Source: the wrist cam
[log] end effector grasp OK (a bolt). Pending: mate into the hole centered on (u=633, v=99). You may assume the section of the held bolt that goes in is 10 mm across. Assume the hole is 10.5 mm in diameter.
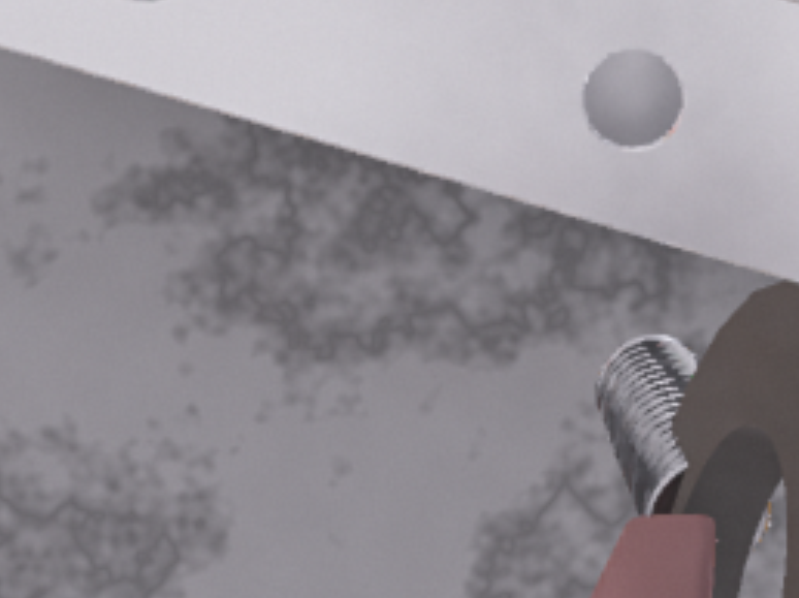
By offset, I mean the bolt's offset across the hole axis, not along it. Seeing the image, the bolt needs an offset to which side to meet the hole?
The left
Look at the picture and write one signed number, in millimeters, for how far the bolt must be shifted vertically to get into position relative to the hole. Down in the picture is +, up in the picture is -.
-21.8 mm
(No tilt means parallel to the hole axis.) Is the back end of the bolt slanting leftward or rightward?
It slants rightward.
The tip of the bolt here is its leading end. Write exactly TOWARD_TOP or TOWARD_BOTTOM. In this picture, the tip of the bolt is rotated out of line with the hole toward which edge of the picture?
TOWARD_TOP
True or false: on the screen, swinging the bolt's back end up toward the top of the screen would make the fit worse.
False
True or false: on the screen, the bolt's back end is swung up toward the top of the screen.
False
